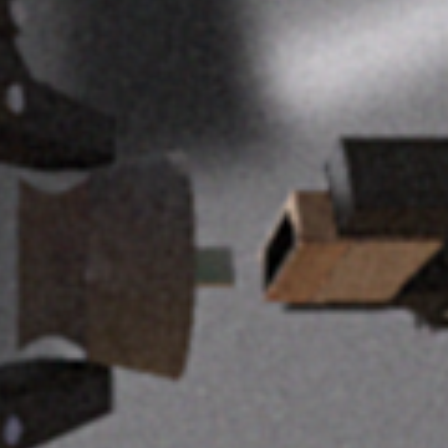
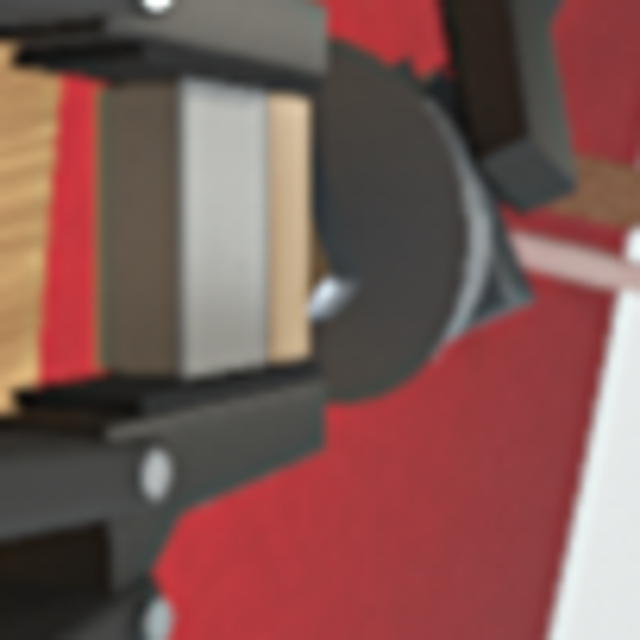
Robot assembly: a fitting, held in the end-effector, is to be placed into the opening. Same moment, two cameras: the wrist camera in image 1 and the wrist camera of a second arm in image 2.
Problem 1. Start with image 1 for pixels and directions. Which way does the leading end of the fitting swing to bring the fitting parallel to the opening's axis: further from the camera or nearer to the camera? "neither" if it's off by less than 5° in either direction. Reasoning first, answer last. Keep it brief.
If it were straight, the fitting would be seen about 78° from end-on
It's seen about 79° from end-on
Its tail end leans 79 - 78 = 1° further from the camera, so its leading end points nearer to the camera
Answer: neither
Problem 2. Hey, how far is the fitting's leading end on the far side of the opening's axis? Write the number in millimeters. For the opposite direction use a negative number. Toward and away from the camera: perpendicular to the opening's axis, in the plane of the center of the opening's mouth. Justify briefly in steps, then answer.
Image 1: leading end at (222, 266), opening at (277, 250)
Image 2: leading end at (283, 217), opening at (267, 228)
Let g be the gap along the axis, d the offset away from image 1's camera, and s the offset downward in image 1
s ≈ 3.4 mm
In image 1 it looks 11.9 mm out along the axis: 0.96 g + 0.27 d = 11.9
In image 2 it looks -1.6 mm across the axis (down is positive): 0.92 d + 0.4 s = -1.6
Solving: g = 13.3 mm, d = -3.2 mm
Answer: -3.2
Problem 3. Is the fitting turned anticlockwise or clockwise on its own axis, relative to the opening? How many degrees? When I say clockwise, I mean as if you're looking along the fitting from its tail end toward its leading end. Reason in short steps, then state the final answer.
Across its leading end, its midline runs from (222, 284) to (222, 248)
Matched to the opening, that would run from (223, 283) to (221, 250)
So it's rolled about 23° clockwise
Answer: Clockwise, 23°
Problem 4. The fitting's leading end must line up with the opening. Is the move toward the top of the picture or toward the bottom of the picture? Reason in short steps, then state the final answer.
Leading end at (222, 266), opening at (277, 250)
Gap along the axis ≈ 13.2 mm
Pushed straight in, it lands at (281, 265)
Its miss has a component of 15.2 px toward the bottom of the picture
Scale that way ≈ 4.52 px/mm
Offset = 15.2 / 4.52 = 3.4 mm
Answer: Up
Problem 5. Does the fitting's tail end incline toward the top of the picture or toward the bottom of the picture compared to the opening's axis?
Up
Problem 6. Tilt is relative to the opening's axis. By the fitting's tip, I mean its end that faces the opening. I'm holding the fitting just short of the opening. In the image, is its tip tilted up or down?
Down
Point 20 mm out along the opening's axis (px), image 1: (189, 252)
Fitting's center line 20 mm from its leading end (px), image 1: (130, 265)
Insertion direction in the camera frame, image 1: [1.00, -0.03, 0.07]
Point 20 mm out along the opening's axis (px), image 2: (329, 228)
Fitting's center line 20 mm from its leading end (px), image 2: (345, 218)
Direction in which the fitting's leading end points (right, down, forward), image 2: [-0.45, 0.00, -0.89]
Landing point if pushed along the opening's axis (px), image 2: (239, 216)
